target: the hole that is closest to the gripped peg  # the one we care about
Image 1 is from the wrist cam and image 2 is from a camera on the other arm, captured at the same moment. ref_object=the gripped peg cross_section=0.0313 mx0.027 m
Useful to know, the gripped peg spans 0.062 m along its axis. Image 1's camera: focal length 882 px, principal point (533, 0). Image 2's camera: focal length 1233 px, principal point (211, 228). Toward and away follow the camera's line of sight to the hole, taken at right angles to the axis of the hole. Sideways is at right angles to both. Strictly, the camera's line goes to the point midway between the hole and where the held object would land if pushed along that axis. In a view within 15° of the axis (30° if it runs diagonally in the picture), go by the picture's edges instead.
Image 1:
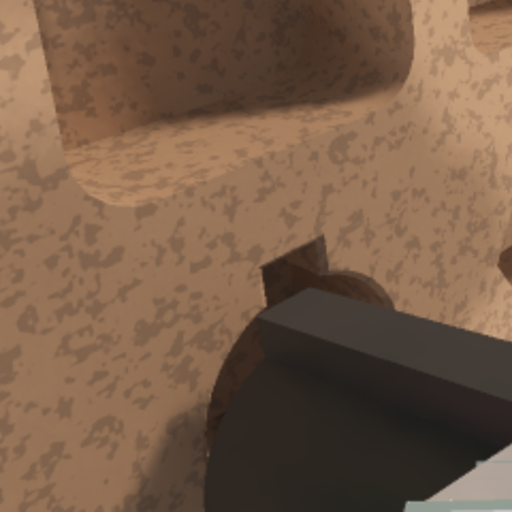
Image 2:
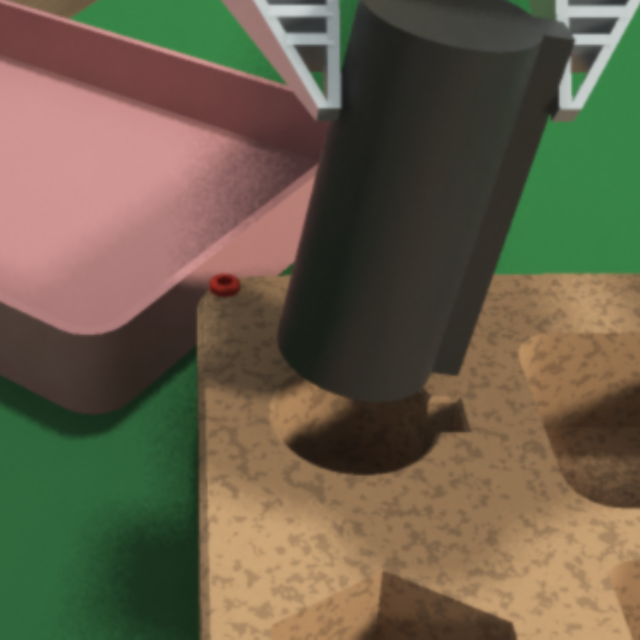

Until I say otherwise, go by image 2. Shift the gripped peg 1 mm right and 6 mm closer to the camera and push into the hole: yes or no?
No. Tilt the gripped peg's back end 9 degrees left and 2 degrees closer to the camera, pivoting on its tip. Then make that move, and guide it straight in.
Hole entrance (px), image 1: (311, 388)
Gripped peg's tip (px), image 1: (317, 450)
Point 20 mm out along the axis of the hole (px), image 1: (423, 457)
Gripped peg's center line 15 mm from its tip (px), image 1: (403, 491)
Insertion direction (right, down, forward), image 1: [-0.77, -0.10, 0.63]
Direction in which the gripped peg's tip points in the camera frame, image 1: [-0.74, 0.06, 0.66]
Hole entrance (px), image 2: (355, 414)
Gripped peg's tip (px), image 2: (353, 350)
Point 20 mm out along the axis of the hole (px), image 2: (363, 320)
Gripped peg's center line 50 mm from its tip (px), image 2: (429, 87)
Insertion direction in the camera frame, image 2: [0.00, 0.84, 0.54]
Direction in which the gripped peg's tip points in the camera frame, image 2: [-0.17, 0.84, 0.52]
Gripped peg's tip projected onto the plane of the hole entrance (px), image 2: (350, 391)
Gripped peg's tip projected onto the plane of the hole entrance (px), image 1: (269, 417)
